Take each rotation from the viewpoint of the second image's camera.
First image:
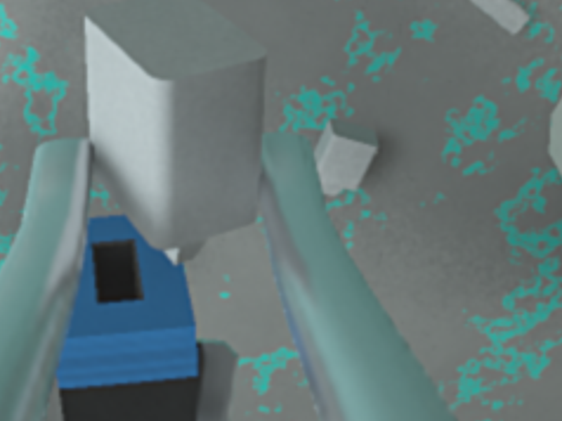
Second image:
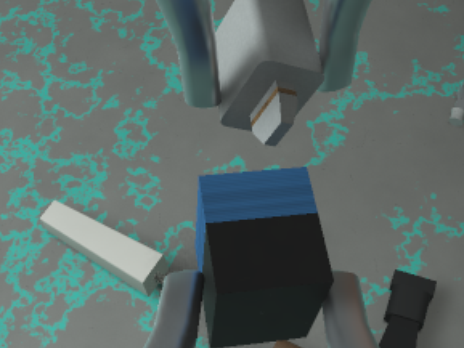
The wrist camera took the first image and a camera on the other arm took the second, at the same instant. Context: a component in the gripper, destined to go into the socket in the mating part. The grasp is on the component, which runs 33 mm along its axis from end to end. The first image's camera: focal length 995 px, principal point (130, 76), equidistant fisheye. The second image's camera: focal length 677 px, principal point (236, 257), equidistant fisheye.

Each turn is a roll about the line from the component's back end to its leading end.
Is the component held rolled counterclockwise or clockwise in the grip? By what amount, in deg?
27 deg clockwise

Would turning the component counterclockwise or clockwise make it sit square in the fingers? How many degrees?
27 deg counterclockwise
